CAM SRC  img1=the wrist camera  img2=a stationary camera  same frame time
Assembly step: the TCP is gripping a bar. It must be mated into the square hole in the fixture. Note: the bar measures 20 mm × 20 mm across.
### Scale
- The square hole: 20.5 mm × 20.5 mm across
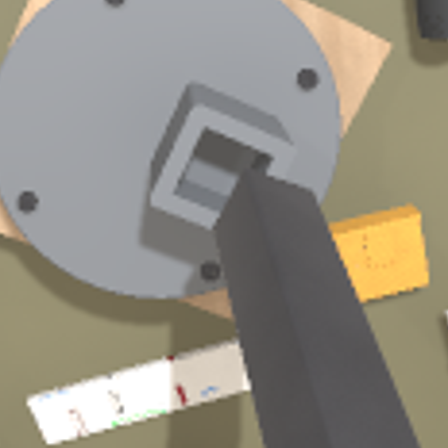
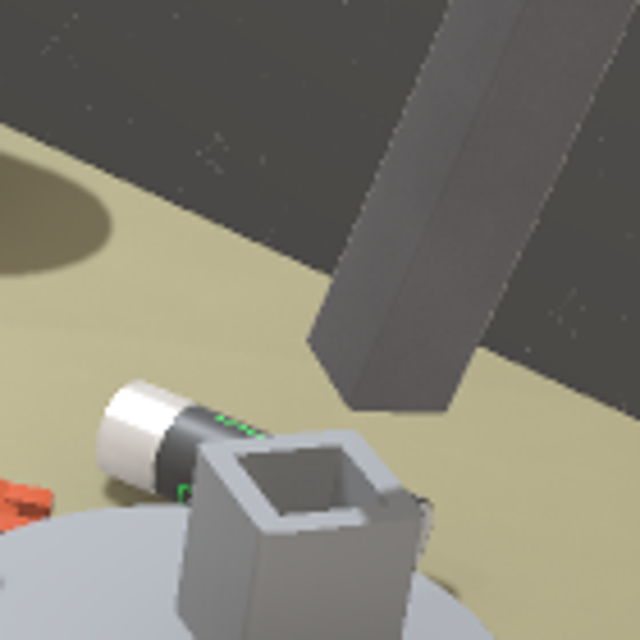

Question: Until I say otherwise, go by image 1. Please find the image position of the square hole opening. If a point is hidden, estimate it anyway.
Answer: (223, 175)

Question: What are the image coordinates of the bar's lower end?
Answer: (263, 211)

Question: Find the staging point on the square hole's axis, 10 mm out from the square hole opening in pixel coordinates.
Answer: (226, 186)

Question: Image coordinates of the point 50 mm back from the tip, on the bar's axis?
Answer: (304, 338)

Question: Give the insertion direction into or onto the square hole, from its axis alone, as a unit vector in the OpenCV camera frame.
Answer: [-0.15, -0.48, 0.87]

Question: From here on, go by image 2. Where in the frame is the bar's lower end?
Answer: (376, 375)

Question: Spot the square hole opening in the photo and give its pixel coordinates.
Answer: (310, 479)

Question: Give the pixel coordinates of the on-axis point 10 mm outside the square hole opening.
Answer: (318, 428)

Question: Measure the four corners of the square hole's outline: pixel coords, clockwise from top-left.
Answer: (232, 454), (340, 444), (389, 504), (279, 516)

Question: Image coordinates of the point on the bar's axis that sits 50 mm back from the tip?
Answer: (484, 134)

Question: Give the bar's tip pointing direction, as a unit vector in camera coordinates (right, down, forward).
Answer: [-0.35, 0.79, 0.50]

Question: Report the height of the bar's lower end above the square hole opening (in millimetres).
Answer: 19.5 mm

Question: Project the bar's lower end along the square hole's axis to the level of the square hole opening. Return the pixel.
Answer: (359, 474)

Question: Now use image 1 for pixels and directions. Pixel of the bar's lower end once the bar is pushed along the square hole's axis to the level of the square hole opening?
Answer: (254, 188)

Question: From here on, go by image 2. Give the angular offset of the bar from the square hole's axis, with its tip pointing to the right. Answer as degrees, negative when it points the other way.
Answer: -12

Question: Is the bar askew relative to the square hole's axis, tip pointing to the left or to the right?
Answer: Left

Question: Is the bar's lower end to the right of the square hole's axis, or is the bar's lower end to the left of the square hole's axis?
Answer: Right

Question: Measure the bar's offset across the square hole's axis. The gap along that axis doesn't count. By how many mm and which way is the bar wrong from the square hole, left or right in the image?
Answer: 8.2 mm right

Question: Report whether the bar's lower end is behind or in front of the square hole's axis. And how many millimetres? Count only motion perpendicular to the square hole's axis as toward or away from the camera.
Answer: Behind, 4.6 mm

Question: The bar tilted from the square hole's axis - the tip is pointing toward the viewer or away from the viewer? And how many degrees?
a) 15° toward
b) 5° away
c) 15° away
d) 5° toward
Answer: b

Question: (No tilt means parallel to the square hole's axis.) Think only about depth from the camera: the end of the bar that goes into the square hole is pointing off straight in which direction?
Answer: Away from the camera
